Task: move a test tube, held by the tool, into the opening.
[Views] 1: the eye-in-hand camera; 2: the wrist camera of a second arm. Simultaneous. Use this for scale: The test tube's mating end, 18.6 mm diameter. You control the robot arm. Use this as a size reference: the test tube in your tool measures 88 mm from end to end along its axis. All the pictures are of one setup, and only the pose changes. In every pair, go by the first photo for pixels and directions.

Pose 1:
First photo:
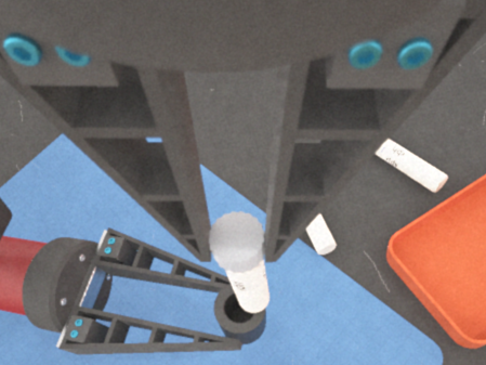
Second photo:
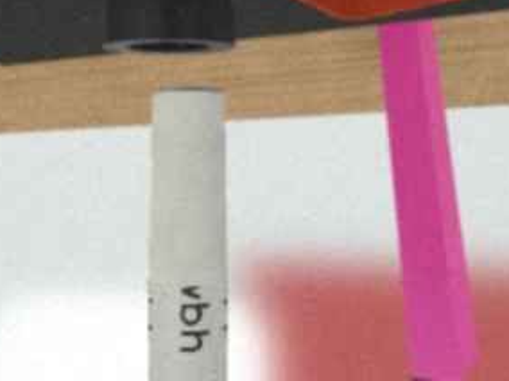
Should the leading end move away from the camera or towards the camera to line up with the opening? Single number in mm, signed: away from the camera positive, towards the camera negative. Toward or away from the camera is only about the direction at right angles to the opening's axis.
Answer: -1

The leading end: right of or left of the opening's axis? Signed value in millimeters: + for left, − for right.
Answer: -10
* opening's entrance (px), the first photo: (239, 306)
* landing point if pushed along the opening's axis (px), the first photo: (254, 302)
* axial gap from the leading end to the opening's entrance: 10 mm

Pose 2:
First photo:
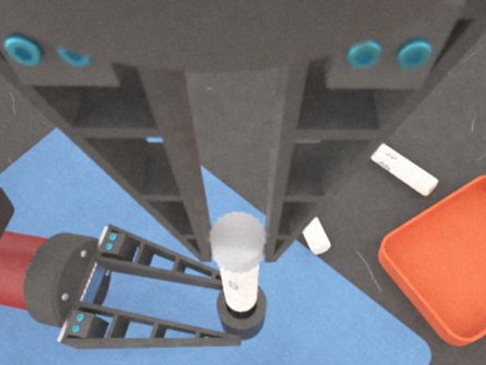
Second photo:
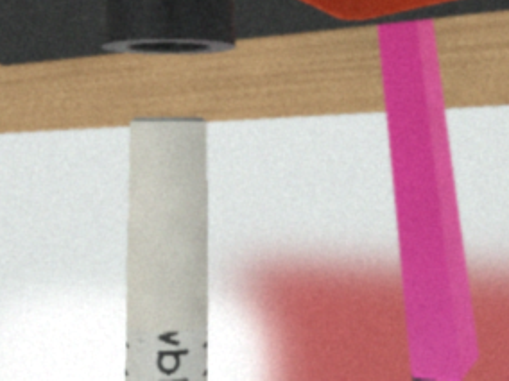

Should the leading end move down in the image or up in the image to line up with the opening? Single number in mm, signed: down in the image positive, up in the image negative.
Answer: 0

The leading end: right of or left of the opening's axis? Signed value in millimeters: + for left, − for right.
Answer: 0
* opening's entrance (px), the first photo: (241, 303)
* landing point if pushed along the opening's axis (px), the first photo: (241, 303)
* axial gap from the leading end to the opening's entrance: 17 mm

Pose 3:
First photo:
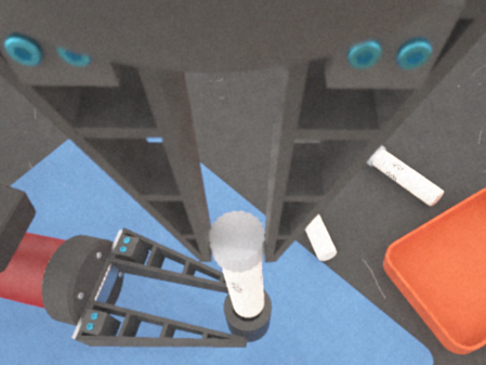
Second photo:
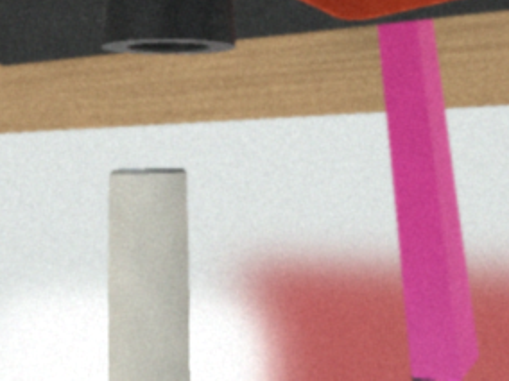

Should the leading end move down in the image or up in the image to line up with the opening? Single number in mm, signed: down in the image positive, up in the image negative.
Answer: -5

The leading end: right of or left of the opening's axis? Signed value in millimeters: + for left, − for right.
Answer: -1
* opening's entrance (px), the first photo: (247, 306)
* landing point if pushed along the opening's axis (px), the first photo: (249, 314)
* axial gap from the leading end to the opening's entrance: 29 mm

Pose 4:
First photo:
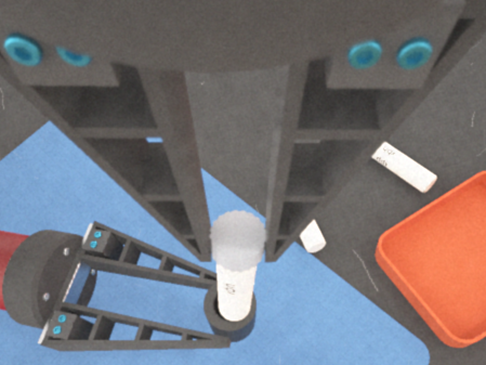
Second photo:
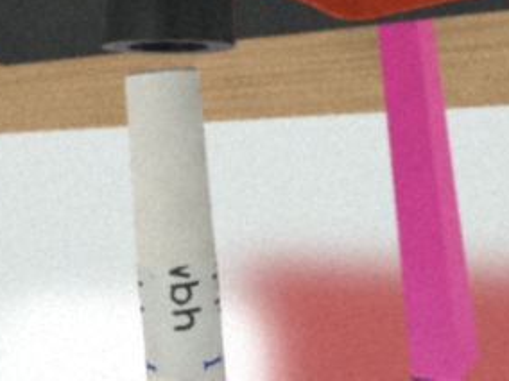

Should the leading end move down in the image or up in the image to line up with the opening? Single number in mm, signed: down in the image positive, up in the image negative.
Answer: -3

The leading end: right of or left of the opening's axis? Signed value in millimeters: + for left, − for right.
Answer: -3
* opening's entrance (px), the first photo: (229, 304)
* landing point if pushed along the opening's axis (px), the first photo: (234, 308)
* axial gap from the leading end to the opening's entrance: 5 mm
